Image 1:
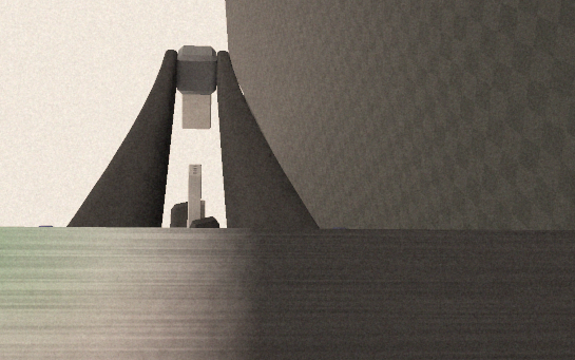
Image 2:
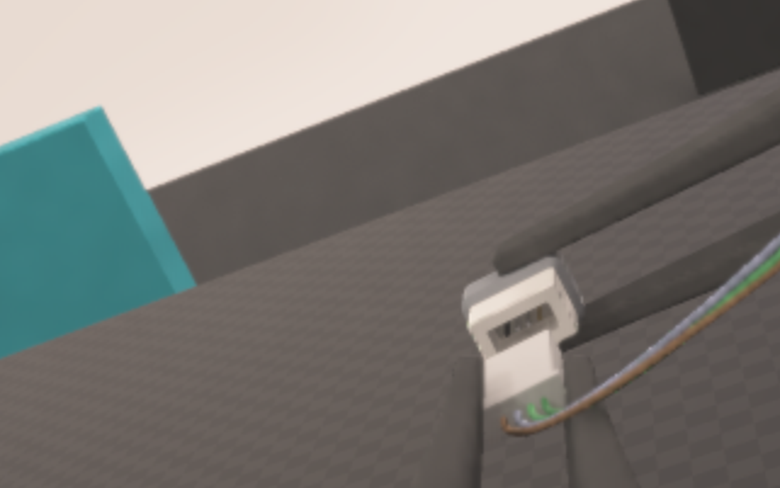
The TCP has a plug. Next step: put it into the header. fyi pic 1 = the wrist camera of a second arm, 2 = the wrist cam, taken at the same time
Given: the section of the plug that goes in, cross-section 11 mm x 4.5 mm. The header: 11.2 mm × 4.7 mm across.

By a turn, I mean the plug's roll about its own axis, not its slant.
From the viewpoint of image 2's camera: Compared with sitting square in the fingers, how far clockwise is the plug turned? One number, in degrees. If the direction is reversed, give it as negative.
-27
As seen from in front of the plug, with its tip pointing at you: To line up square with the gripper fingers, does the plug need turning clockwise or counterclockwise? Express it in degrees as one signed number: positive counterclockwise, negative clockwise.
27
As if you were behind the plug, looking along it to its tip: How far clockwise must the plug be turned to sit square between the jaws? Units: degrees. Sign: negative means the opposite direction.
27
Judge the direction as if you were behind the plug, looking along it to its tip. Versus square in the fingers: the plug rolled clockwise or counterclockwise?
Counterclockwise
